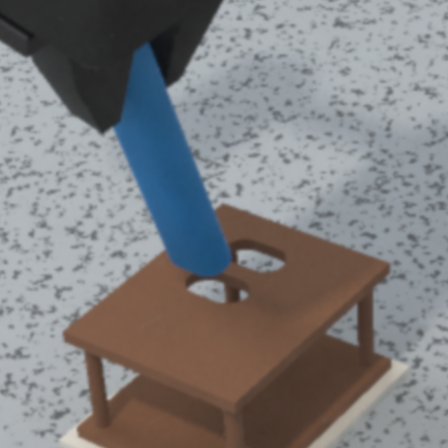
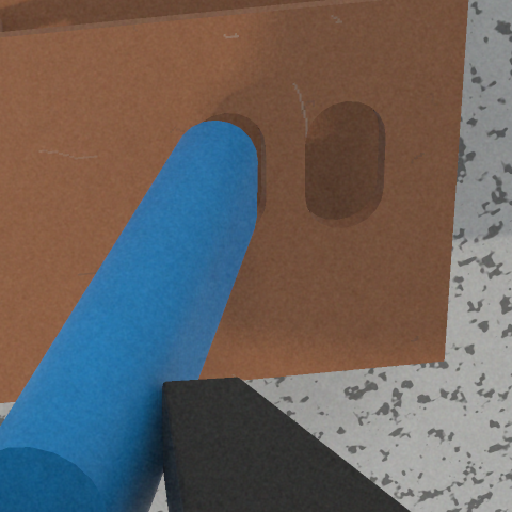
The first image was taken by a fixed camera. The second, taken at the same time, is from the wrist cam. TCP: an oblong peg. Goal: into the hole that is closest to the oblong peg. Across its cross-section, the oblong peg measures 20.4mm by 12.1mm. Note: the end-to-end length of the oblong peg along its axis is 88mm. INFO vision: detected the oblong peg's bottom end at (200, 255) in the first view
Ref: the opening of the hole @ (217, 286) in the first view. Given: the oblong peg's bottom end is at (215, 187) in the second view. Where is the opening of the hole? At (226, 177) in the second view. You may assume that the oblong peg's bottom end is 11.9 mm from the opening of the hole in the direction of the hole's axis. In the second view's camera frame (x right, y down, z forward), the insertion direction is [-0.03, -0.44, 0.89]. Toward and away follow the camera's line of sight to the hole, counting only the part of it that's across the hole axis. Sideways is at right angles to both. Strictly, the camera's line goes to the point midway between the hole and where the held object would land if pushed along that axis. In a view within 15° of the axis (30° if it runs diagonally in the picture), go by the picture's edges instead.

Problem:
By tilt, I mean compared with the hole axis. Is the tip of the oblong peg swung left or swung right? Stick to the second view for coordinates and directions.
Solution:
It's swung right.
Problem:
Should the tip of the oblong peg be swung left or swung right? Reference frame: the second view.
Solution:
It should be swung left.
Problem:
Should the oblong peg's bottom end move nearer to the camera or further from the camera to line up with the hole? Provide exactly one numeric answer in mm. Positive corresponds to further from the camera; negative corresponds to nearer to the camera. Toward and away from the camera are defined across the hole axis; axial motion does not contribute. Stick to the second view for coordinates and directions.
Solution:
3.9
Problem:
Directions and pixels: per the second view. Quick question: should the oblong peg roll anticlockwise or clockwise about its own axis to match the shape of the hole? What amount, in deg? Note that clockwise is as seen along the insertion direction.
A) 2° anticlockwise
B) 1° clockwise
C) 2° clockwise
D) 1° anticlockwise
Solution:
A
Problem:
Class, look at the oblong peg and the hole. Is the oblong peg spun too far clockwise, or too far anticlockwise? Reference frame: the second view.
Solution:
clockwise
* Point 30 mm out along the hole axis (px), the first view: (210, 200)
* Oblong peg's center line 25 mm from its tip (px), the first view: (176, 199)
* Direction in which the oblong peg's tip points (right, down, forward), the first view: [0.24, 0.52, 0.82]
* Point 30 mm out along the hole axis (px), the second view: (263, 250)
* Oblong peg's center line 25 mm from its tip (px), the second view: (183, 254)
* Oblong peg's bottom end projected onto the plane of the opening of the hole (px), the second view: (203, 162)
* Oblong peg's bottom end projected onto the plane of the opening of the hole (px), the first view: (202, 289)
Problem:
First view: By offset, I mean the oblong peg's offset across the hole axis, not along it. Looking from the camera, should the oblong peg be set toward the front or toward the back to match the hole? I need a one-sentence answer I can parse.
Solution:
It should be set toward the back.
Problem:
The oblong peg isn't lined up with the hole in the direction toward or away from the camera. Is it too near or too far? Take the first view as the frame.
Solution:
Too near
